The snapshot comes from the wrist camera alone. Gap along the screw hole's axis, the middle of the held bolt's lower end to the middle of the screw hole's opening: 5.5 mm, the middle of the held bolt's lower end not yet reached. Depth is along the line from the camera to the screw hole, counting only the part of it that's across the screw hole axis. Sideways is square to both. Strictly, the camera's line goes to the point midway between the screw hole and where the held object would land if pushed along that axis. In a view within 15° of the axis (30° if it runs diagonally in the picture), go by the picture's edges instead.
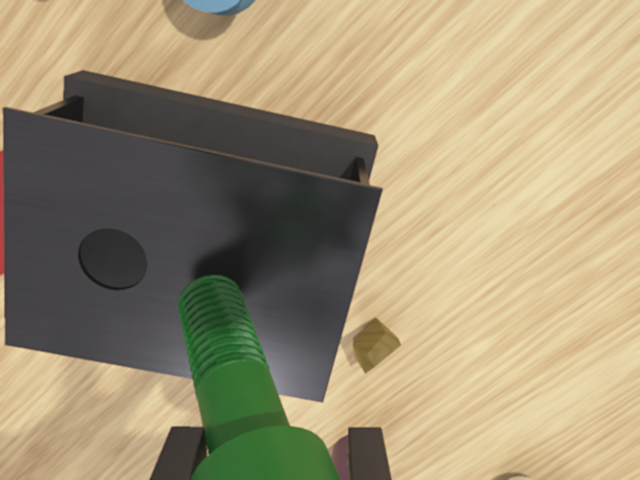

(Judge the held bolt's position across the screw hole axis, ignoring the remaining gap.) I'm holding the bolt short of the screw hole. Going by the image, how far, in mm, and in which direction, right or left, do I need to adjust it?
31.4 mm, left

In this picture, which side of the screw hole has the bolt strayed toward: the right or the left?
It has strayed toward the right.

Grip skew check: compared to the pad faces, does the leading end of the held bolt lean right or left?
left

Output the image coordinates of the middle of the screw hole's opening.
(112, 260)

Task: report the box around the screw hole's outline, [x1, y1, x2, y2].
[78, 228, 147, 290]

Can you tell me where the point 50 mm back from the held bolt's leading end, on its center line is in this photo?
(245, 425)

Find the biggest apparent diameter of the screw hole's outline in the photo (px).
72 px

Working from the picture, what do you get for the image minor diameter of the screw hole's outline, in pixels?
59 px

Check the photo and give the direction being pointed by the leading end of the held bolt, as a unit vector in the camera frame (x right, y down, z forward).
[-0.33, -0.51, 0.80]

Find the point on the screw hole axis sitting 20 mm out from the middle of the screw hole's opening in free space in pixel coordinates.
(87, 291)

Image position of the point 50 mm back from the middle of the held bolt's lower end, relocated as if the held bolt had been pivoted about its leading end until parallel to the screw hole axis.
(168, 410)

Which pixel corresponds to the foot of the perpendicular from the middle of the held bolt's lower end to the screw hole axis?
(106, 268)

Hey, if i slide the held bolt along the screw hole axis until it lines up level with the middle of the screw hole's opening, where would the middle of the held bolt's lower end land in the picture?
(212, 291)
